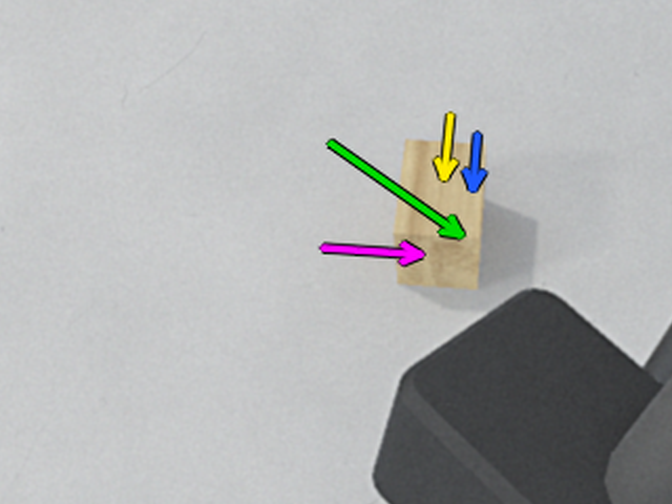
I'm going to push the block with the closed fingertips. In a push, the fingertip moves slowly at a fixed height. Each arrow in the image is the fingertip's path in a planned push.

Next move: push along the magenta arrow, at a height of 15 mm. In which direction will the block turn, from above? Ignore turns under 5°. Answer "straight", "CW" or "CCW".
CCW
